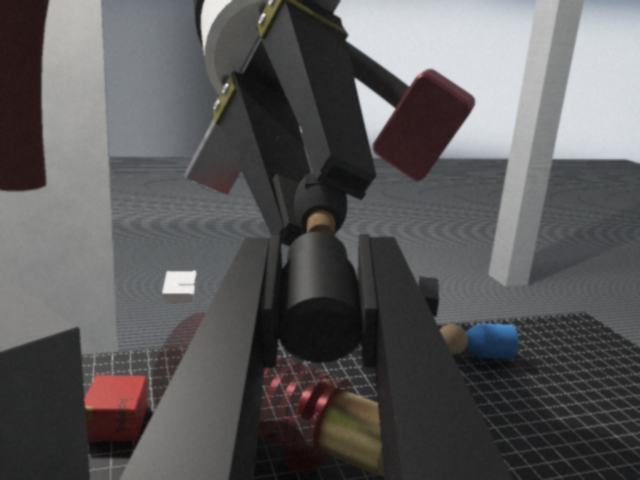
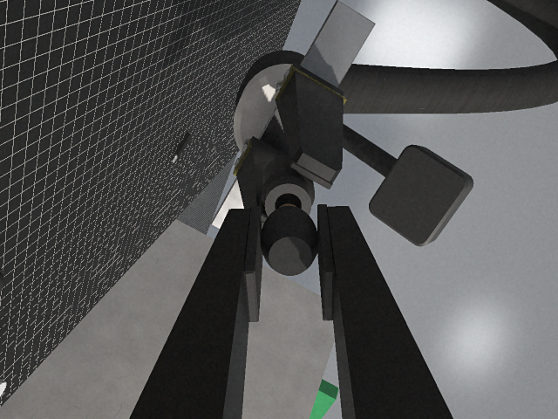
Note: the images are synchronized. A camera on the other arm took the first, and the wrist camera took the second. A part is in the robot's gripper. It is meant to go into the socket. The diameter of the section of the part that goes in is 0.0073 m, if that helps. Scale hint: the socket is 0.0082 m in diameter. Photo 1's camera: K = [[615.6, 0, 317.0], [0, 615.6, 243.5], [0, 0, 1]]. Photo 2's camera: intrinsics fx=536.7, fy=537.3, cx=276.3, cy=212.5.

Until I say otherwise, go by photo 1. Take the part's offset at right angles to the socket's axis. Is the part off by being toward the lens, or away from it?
Away from the lens, 0.9 mm.

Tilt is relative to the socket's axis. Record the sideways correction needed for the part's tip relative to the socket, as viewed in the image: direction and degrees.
Right, 2°

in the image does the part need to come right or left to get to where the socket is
left

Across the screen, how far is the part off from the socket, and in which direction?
1.3 mm to the right
